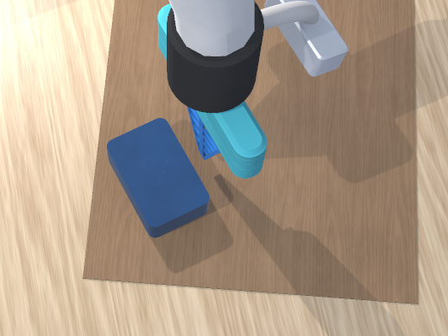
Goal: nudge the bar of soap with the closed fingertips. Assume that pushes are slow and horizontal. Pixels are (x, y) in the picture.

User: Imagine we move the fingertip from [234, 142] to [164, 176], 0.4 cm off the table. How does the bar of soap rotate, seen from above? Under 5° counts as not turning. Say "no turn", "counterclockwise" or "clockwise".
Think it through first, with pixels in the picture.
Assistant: In the picture, it goes mostly left.
The center of mass is at [157, 177].
The push's line passes through the center of mass.
Pushing left, through the center of mass, slides it with almost no turn.
Answer: no turn
